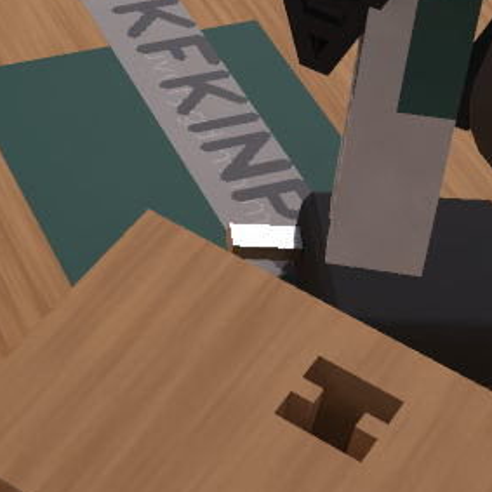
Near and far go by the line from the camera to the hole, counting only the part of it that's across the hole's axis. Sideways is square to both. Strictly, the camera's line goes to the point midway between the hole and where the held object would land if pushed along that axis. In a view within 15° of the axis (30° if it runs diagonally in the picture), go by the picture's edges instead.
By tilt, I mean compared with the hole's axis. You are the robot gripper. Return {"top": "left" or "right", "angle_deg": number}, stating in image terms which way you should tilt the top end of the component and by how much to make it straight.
{"top": "right", "angle_deg": 5}

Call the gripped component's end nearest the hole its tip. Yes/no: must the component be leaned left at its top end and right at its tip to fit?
no

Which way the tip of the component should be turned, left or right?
It should be turned to the left.

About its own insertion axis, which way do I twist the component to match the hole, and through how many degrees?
Clockwise, through 23 degrees.

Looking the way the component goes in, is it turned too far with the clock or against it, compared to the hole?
Against it

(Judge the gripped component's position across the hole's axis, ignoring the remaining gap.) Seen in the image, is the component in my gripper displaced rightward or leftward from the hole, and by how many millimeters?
Leftward, 2.9 mm

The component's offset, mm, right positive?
-2.9 mm
